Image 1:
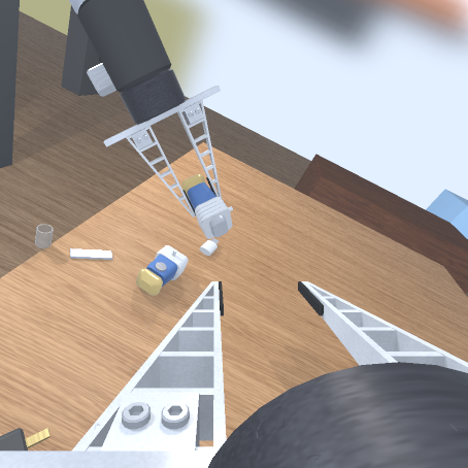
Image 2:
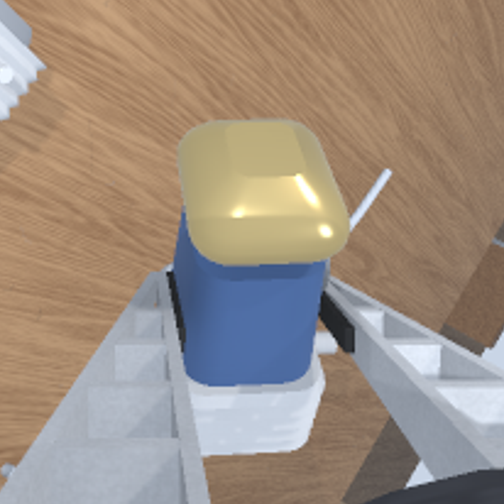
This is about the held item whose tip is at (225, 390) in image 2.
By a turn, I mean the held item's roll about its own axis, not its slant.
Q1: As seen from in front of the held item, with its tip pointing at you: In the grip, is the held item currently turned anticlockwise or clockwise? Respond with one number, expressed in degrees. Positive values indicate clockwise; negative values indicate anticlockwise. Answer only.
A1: +3
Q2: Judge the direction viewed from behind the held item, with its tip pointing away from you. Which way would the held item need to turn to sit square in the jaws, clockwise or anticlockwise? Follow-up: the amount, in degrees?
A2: clockwise, 3°
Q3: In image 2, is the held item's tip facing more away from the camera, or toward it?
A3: away
